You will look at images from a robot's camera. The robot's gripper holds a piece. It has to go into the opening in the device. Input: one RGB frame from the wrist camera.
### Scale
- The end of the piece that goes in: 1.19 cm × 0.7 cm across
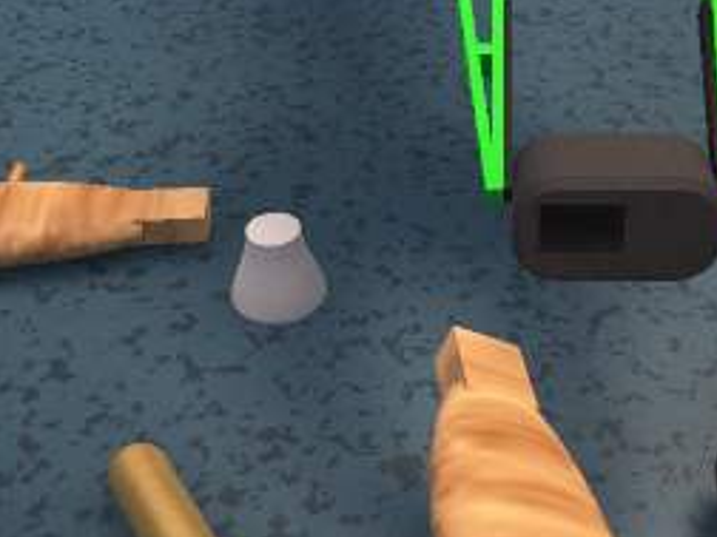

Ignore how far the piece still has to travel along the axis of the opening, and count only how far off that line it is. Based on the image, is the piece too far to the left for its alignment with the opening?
Yes
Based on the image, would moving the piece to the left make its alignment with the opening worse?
Yes
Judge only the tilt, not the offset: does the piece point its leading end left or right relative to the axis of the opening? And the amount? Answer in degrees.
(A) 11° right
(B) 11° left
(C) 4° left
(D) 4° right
B
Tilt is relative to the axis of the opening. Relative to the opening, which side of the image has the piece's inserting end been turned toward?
Left
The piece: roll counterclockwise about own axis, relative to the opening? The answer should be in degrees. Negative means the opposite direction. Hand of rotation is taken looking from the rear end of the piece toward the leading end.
-27
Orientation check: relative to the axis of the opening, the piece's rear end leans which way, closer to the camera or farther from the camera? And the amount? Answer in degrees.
Farther, 1°
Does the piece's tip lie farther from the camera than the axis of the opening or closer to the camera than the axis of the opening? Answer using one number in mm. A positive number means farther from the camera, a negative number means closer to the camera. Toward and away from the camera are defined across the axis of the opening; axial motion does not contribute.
19.6
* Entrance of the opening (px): (581, 230)
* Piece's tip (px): (476, 351)
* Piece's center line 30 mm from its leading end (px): (510, 477)
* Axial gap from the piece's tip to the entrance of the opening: 4.3 mm
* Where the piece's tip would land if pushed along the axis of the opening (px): (476, 336)
